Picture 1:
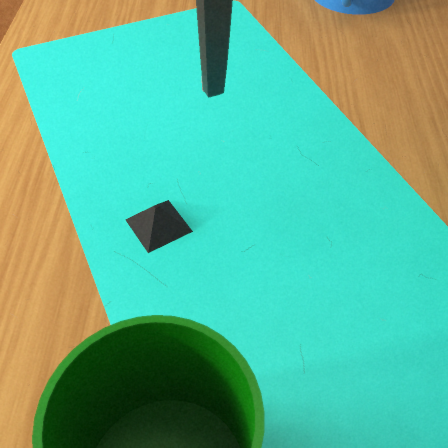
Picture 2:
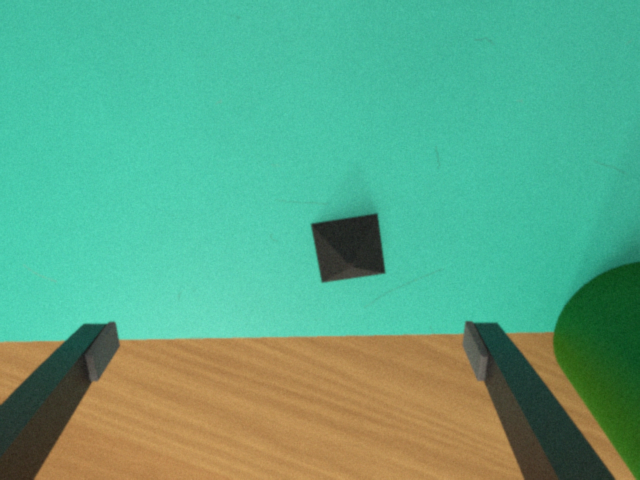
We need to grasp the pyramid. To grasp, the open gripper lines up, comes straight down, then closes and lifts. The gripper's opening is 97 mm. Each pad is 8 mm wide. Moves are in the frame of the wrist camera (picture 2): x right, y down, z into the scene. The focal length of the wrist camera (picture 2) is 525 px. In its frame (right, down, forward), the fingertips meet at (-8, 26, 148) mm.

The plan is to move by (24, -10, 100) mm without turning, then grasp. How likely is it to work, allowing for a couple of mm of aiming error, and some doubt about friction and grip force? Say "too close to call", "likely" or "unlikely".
unlikely

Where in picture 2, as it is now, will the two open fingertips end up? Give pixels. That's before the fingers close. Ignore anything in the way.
(250, 274) and (455, 273)

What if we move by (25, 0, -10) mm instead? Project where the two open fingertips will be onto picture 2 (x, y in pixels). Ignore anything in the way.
(199, 339) and (568, 339)
